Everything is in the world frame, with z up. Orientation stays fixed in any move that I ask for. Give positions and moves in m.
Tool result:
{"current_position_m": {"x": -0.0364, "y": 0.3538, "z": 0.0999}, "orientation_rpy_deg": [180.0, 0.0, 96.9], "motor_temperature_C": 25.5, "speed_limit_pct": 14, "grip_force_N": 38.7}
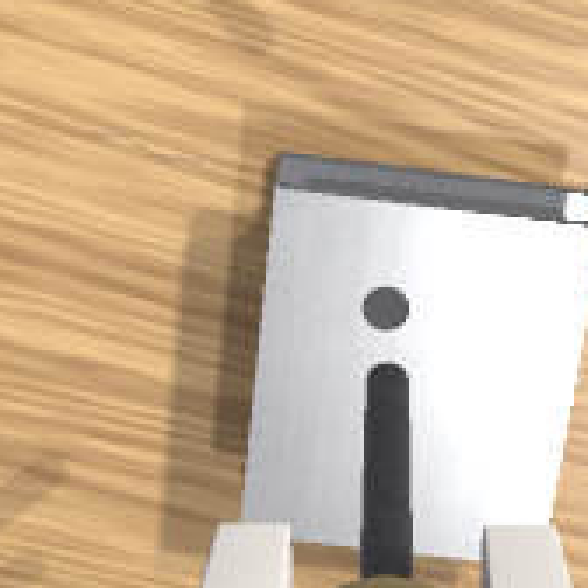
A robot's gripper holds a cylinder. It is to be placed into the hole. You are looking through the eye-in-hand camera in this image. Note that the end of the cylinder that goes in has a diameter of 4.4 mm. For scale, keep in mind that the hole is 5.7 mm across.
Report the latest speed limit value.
14%
